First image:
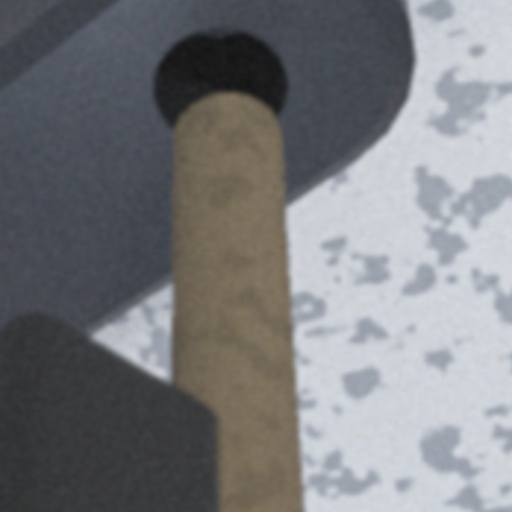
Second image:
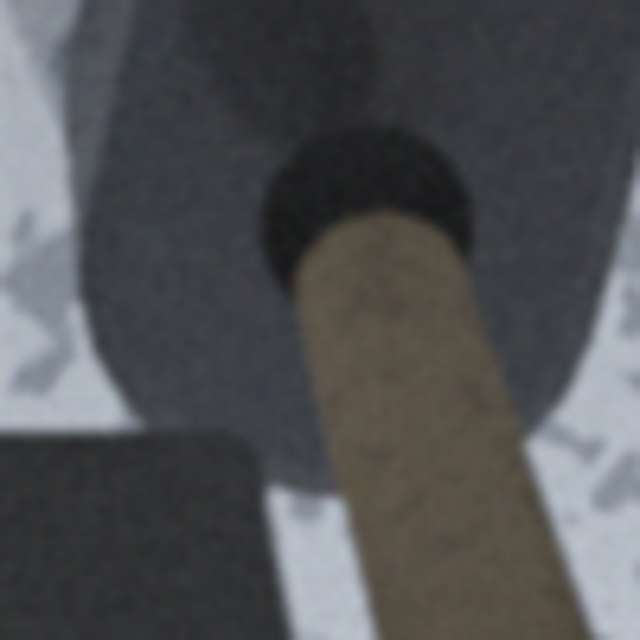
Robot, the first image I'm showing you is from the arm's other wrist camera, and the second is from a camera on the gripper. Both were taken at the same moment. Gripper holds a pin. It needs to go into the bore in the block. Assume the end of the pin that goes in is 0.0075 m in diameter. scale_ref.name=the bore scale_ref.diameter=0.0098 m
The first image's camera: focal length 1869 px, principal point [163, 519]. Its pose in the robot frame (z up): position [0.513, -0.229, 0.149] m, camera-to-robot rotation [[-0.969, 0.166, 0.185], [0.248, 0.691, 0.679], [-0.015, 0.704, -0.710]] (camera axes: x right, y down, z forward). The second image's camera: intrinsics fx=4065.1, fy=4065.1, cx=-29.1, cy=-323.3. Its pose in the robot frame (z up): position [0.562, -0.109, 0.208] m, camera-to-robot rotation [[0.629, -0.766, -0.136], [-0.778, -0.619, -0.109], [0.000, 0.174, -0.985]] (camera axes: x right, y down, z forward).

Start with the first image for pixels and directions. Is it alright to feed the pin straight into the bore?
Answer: Yes. It's lined up and straight, so slide it straight in.
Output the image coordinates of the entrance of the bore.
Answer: [220, 88]
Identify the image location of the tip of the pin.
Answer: [227, 140]
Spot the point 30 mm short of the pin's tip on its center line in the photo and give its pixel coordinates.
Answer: [235, 428]
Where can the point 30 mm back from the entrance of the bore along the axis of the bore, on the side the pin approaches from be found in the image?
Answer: [223, 353]
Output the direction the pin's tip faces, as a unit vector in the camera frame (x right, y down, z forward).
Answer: [0.01, -0.70, 0.71]
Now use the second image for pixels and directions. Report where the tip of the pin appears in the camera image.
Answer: [381, 296]
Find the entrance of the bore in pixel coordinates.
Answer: [366, 227]
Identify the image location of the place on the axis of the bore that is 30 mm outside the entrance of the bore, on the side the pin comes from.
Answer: [441, 471]
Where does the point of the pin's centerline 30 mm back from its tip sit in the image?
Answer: [463, 571]
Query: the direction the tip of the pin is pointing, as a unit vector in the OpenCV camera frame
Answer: [0.00, -0.18, 0.98]
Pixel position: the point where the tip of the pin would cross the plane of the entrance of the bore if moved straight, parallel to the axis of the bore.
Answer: [365, 242]
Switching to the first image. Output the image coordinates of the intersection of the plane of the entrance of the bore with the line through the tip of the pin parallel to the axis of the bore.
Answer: [226, 82]
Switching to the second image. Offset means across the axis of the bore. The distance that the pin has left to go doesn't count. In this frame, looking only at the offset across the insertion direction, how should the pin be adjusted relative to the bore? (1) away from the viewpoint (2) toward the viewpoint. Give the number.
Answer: 2
